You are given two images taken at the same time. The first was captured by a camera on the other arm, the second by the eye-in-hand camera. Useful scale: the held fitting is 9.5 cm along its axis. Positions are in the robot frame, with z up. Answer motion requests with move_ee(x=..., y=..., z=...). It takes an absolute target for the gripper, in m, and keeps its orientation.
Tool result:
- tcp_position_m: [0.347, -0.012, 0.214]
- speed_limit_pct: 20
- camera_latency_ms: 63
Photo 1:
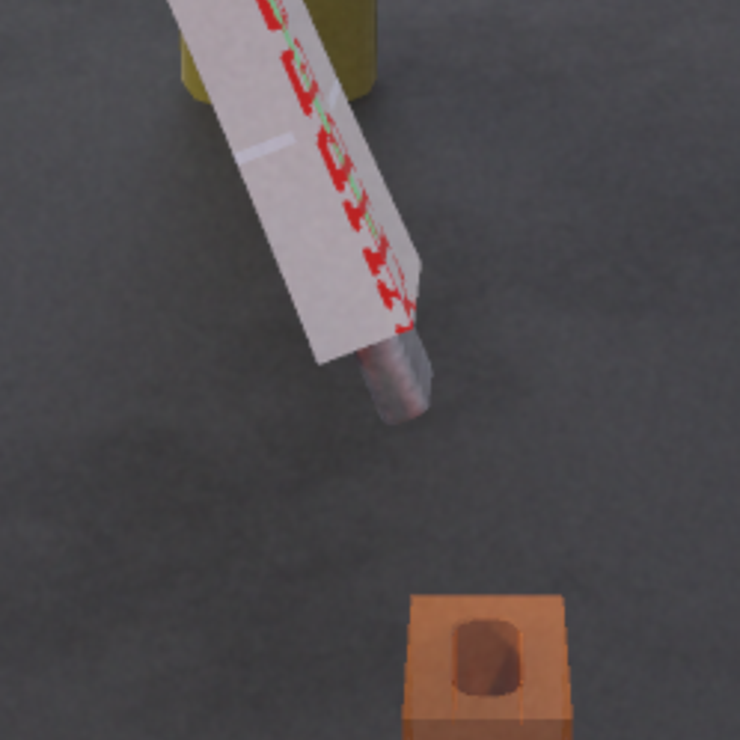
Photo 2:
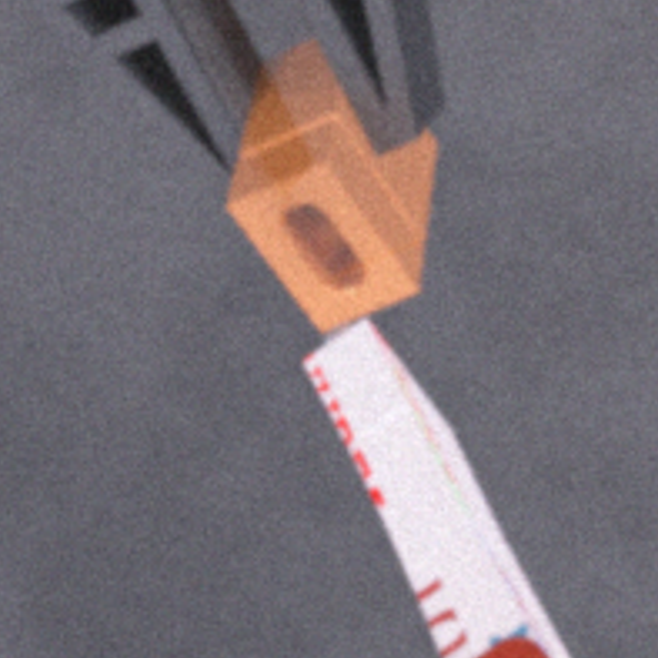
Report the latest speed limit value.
20%
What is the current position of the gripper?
[0.347, -0.012, 0.214]
